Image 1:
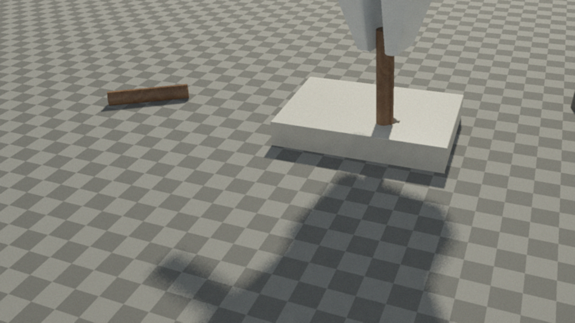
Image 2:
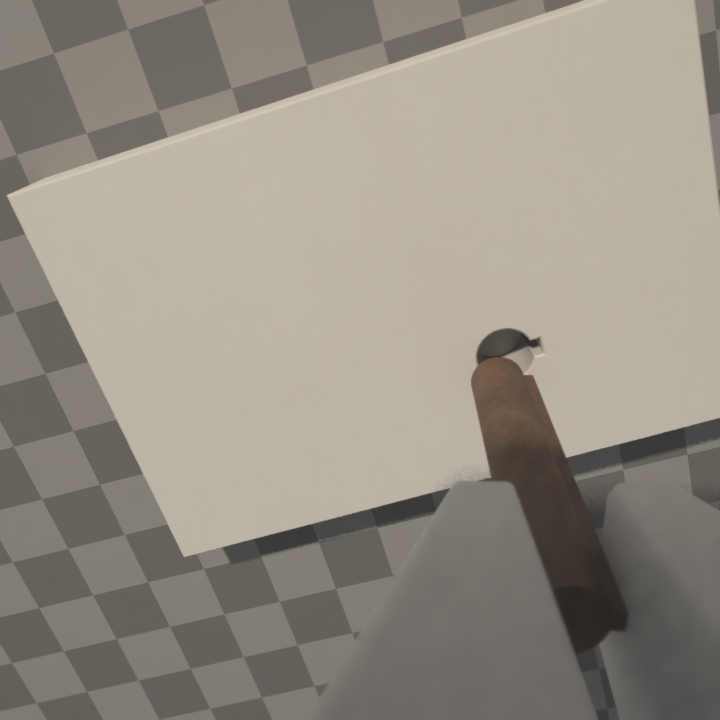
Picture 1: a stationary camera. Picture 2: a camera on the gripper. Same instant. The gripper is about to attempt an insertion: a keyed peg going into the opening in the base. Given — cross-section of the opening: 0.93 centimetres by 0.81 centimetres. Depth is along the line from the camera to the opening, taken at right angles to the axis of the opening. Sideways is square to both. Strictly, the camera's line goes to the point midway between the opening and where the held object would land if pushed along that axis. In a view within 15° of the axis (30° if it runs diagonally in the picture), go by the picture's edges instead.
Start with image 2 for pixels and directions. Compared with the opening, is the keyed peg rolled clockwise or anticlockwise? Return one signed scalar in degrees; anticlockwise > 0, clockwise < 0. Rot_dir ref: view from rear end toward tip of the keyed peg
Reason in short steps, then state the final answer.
Across its tip, its midline runs from [466, 381] to [528, 381]
Matched to the opening, that would run from [467, 388] to [527, 373]
So it's rolled about 16° clockwise
Final answer: -16
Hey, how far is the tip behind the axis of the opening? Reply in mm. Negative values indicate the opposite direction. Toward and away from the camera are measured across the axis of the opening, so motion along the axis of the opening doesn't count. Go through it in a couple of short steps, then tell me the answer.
Image 2: tip at [497, 381], opening at [505, 356]
Image 1: tip at [383, 122], opening at [389, 120]
Let g be the gap along the axis, d the offset away from image 2's camera, and s the offset to the right in image 2
s ≈ -2.5 mm
In image 2 it looks 2.8 mm out along the axis: 0.43 g + 0.9 d + 0.02 s = 2.8
In image 1 it looks -1.0 mm out along the axis: 0.89 g - 0.46 d - 0.03 s = -1.0
Solving: g = 0.3 mm, d = 3.0 mm
Final answer: +3.0
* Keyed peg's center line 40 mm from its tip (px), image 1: [384, 46]
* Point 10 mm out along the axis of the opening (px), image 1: [390, 102]
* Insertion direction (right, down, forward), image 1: [0.04, 0.85, 0.52]
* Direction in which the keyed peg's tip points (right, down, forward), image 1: [0.08, 0.86, 0.50]
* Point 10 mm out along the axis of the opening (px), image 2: [519, 386]
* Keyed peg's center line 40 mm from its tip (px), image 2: [549, 560]
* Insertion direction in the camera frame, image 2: [0.00, -0.39, 0.92]
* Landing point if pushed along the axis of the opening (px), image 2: [497, 380]
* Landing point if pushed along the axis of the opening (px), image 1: [383, 122]
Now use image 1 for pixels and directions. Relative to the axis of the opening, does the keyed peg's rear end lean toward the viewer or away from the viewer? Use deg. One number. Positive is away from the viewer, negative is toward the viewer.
+1
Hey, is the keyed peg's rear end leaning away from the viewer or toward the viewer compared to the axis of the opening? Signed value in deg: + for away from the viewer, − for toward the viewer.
+1
